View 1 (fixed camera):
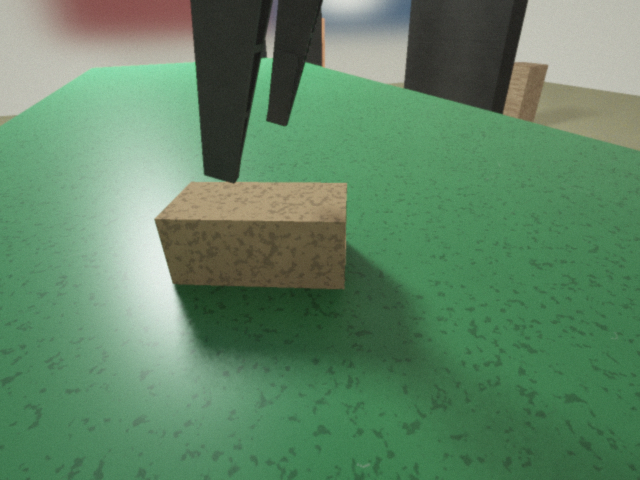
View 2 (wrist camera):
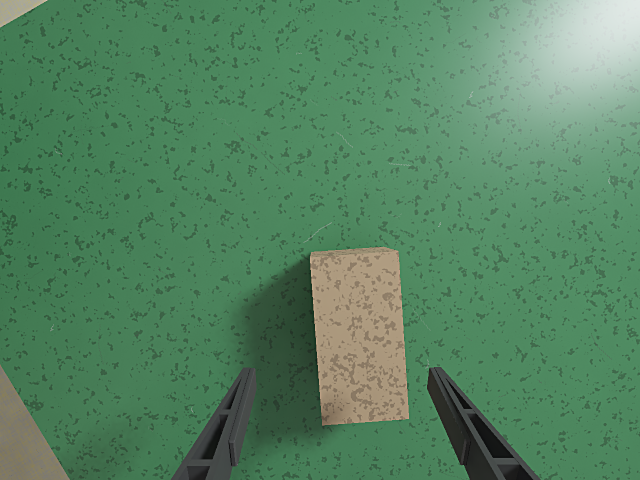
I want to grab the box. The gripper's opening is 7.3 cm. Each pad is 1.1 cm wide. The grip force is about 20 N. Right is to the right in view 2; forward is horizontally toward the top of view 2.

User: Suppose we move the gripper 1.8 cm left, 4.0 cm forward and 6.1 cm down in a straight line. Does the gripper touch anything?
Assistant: Yes.
